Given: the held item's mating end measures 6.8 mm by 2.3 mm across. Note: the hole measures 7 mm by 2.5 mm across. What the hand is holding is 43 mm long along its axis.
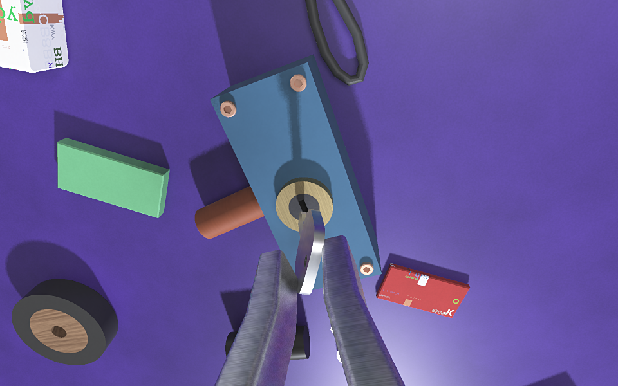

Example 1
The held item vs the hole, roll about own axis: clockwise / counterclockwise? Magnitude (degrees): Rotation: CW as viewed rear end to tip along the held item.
34° clockwise

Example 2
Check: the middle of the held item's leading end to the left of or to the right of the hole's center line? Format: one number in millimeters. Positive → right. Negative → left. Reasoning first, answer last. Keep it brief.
Tip at (302, 213), hole at (304, 207)
Gap along the axis ≈ 2.4 mm
Pushed straight in, it lands at (302, 211)
Its miss has a component of 0.5 px left
Scale that way ≈ 2.45 px/mm
Offset = 0.5 / 2.45 = 0.2 mm
=> -0.2

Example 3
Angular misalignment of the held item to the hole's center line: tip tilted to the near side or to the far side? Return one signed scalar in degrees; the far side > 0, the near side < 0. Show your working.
Tip at (302, 213)
30 mm back along its center line: (308, 249)
If it were straight, that would be at (292, 257)
The difference has a component of 9.7 px to the near side
At about 2.49 px/mm, that's 9.7 / 2.49 = 3.9 mm
Its rear end leans asin(3.9 / 30) = 7° that way, so its tip points to the far side
=> +7

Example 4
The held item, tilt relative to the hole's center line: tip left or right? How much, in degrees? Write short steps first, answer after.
Tip at (302, 213)
30 mm back along its center line: (308, 249)
If it were straight, that would be at (292, 257)
The difference has a component of 13.8 px right
At about 3.02 px/mm, that's 13.8 / 3.02 = 4.6 mm
Its rear end leans asin(4.6 / 30) = 9° that way, so its tip points left
=> 9° left

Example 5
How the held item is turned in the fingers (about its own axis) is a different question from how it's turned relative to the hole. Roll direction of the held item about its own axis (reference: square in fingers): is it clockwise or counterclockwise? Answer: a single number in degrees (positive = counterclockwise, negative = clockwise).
-31
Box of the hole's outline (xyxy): [298, 199, 309, 215]
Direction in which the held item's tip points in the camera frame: [-0.09, -0.34, 0.94]
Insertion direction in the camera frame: [0.09, -0.43, 0.90]
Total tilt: 12°
